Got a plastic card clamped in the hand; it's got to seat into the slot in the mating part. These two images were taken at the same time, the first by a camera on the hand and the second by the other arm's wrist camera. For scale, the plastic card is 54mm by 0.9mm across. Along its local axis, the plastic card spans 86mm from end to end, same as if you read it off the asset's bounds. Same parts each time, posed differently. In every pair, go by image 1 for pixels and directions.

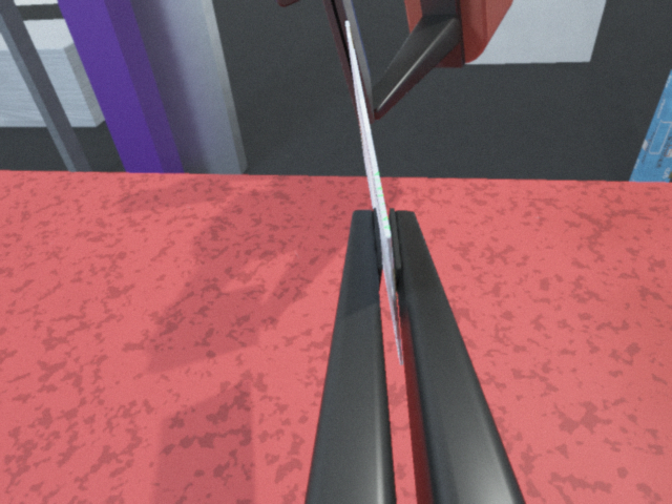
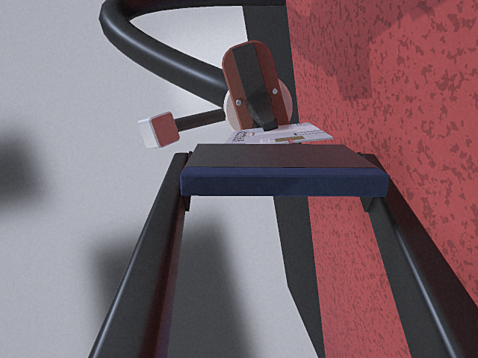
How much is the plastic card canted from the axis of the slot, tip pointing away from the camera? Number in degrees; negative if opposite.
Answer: -3
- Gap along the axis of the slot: 23 mm

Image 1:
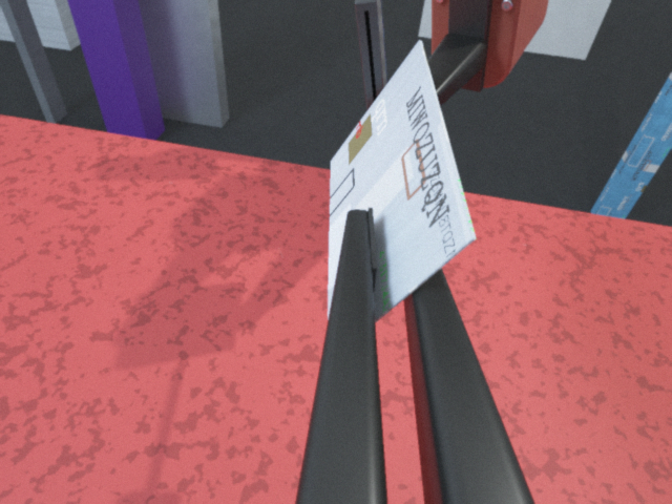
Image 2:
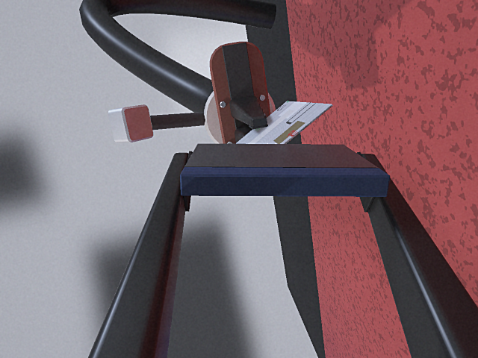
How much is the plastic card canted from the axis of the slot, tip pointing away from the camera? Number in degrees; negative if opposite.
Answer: 4
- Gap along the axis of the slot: 3 mm

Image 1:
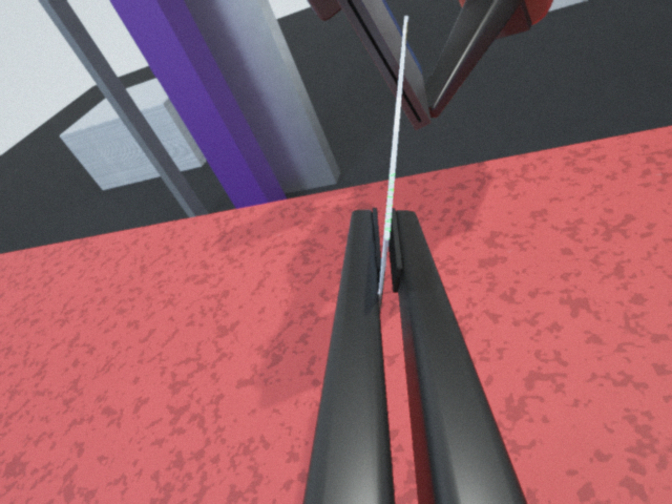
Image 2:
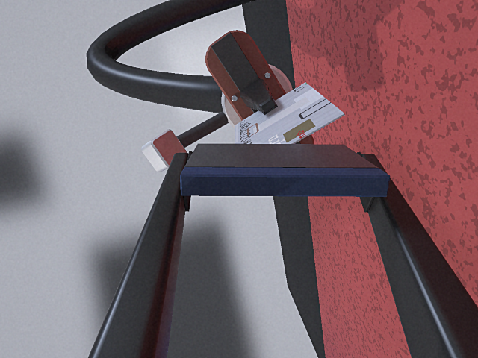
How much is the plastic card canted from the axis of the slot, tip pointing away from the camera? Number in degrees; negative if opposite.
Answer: -2
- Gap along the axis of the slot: 9 mm

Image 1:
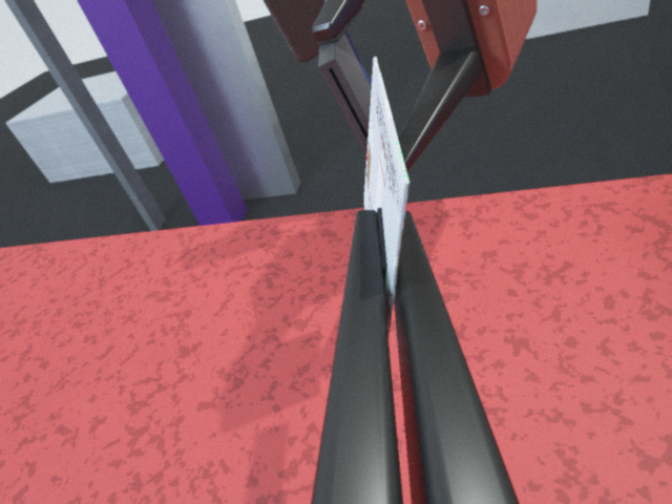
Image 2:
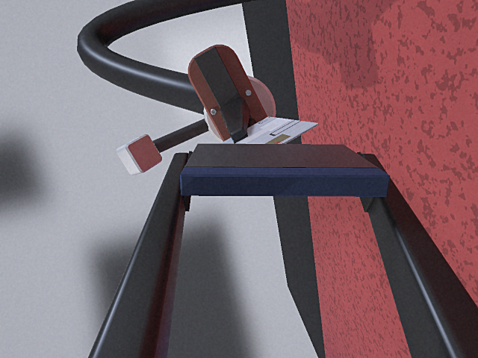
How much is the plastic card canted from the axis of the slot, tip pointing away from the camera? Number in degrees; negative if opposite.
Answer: 11
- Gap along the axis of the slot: 7 mm
